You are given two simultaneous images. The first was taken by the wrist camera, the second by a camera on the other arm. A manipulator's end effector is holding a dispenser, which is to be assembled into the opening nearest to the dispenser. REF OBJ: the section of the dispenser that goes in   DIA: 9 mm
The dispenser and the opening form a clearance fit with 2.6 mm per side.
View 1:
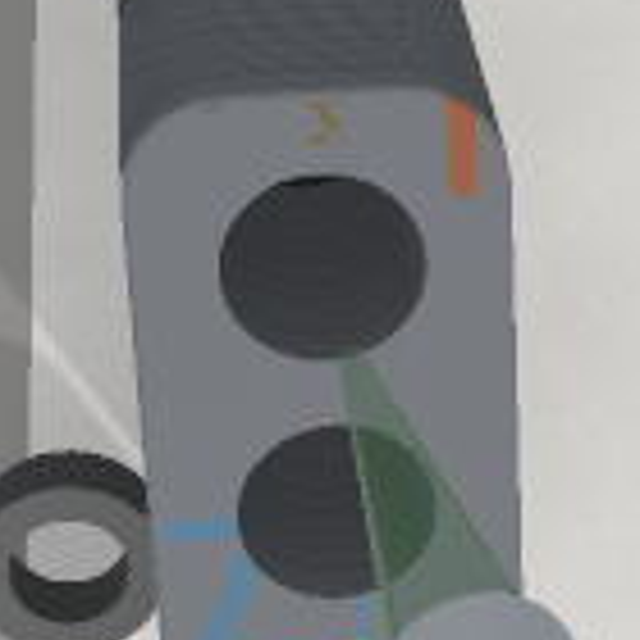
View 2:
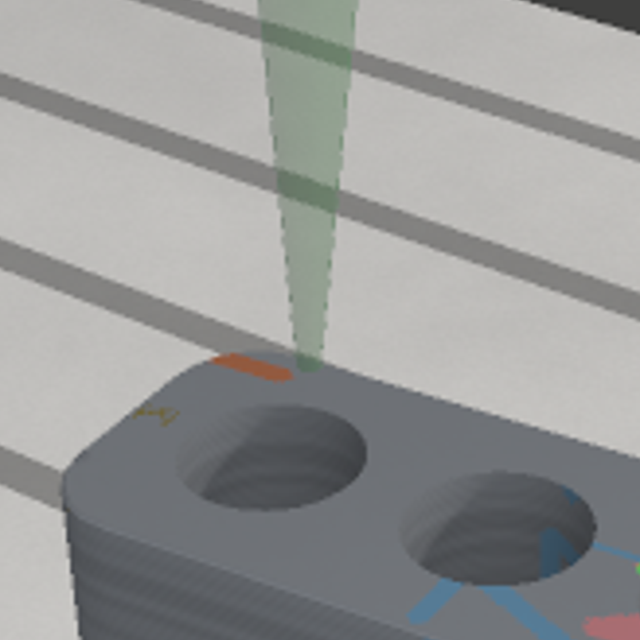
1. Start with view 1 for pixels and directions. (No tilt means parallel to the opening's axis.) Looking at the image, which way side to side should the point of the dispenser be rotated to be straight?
Right
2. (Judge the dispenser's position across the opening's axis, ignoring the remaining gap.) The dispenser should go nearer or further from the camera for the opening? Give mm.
Nearer, 3.1 mm.
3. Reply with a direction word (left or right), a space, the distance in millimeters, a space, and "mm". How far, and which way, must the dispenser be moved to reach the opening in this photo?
left 1.0 mm
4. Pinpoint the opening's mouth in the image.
(323, 268)
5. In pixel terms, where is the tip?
(351, 357)
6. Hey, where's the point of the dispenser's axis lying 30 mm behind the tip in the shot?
(435, 571)
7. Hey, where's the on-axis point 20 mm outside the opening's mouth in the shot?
(342, 397)
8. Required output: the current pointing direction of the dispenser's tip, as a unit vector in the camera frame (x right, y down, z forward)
[-0.29, -0.44, 0.85]
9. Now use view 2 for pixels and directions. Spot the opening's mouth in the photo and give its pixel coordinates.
(271, 456)
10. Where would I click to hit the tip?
(308, 366)
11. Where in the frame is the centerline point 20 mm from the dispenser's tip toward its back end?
(308, 113)
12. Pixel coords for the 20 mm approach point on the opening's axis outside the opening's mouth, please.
(254, 224)
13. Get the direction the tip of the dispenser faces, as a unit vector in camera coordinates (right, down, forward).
[-0.06, 0.88, 0.47]
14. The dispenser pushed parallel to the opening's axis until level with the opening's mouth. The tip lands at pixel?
(314, 458)
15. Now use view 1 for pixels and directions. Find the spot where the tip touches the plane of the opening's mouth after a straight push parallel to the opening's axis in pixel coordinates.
(343, 306)
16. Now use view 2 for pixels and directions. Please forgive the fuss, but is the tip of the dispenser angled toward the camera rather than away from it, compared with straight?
Yes
